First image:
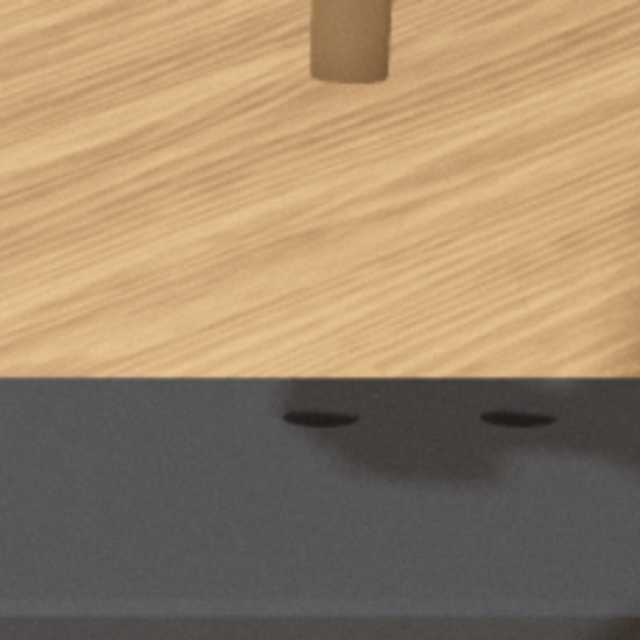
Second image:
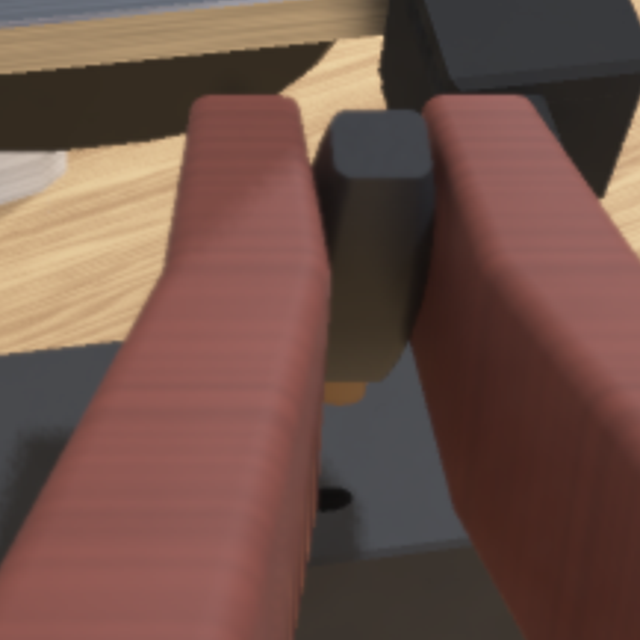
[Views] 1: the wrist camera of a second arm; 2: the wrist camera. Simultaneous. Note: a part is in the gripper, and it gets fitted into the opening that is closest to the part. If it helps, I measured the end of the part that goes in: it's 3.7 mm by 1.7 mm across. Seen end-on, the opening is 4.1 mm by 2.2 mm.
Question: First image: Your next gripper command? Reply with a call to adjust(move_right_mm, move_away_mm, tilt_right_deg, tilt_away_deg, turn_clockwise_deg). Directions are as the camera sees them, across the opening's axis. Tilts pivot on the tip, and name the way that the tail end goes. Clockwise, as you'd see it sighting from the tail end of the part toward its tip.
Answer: adjust(-0.8, -0.9, 0, 0, -8)

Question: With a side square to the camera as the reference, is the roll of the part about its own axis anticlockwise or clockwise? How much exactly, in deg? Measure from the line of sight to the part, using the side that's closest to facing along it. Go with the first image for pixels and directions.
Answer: clockwise, 4 degrees

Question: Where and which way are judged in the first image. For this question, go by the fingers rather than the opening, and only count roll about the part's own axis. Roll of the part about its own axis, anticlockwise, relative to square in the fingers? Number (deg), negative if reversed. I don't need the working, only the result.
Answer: 0

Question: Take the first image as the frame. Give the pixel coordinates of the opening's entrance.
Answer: (321, 417)

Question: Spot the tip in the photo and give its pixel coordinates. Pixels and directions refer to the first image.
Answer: (348, 78)

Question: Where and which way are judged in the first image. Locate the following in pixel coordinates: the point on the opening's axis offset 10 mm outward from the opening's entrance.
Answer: (327, 233)

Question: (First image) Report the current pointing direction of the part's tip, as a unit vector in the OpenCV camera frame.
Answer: [0.00, 0.80, 0.60]

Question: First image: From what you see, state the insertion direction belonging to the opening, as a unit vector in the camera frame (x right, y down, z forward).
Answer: [0.00, 0.80, 0.60]

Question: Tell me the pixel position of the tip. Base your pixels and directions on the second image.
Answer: (338, 395)

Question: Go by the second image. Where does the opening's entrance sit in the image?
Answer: (327, 499)

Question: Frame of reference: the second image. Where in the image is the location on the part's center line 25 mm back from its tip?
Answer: (375, 172)

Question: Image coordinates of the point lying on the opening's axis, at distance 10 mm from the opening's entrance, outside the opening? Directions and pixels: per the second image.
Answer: (338, 434)

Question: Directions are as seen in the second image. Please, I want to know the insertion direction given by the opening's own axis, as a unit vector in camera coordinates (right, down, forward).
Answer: [0.00, 0.64, 0.77]

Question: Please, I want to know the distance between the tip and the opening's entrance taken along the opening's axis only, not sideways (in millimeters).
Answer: 17.1 mm

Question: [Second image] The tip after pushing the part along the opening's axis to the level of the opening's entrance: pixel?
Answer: (319, 510)

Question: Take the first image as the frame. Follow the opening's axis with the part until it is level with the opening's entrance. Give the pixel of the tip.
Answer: (336, 410)

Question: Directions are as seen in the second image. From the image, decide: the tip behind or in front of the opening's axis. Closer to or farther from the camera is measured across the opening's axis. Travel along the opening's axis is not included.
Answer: in front

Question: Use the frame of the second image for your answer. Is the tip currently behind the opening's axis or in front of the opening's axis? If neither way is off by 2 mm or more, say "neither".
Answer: neither
